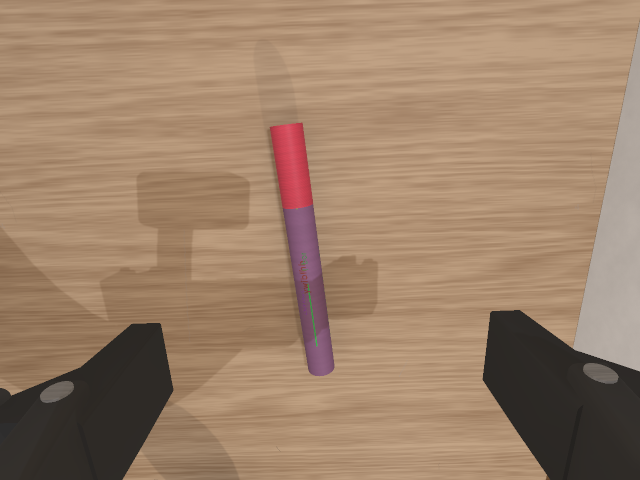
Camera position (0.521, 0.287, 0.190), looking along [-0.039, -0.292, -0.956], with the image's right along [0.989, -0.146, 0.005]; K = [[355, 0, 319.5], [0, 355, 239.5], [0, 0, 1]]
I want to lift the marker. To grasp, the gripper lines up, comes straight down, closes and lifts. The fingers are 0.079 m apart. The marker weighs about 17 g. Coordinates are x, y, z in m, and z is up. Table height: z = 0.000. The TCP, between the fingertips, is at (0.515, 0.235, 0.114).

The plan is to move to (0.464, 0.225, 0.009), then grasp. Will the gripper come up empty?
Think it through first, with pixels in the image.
Open fingertips: (158, 267) and (303, 262)
Their height above the table: 0.009 m
Way in: a finger hits the marker at (302, 249).
Answer: Yes.

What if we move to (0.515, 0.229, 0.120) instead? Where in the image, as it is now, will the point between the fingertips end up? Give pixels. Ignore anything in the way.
(330, 389)

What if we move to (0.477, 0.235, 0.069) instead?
(221, 293)
